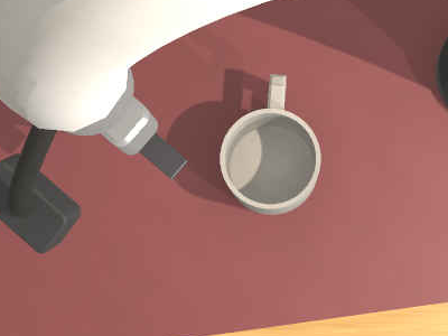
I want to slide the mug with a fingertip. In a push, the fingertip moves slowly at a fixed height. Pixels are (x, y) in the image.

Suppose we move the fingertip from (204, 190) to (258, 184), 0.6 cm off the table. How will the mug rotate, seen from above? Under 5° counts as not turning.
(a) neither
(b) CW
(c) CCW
c
